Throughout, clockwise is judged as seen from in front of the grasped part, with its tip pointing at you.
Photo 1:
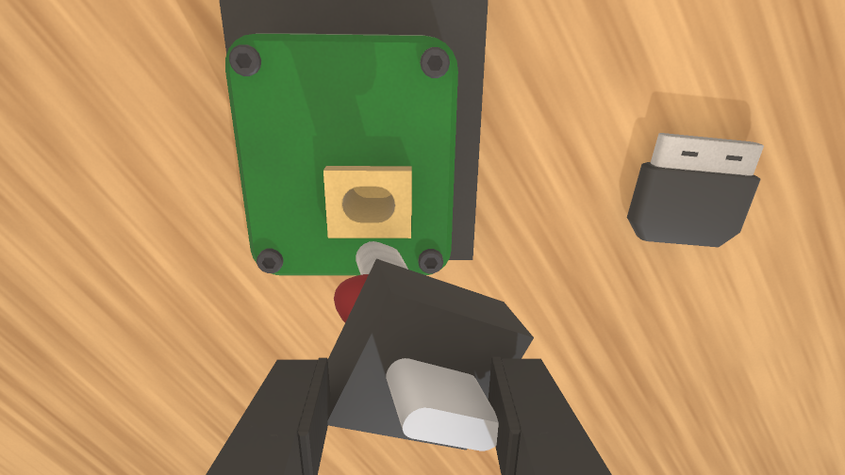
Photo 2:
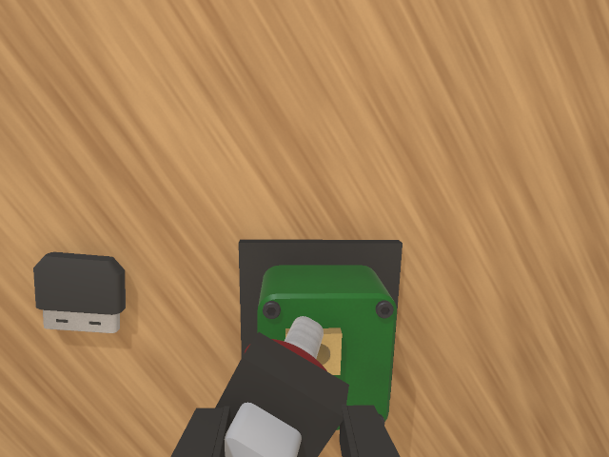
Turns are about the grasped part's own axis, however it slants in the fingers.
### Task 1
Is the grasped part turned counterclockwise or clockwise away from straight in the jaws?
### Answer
counterclockwise
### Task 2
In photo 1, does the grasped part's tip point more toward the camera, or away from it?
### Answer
away
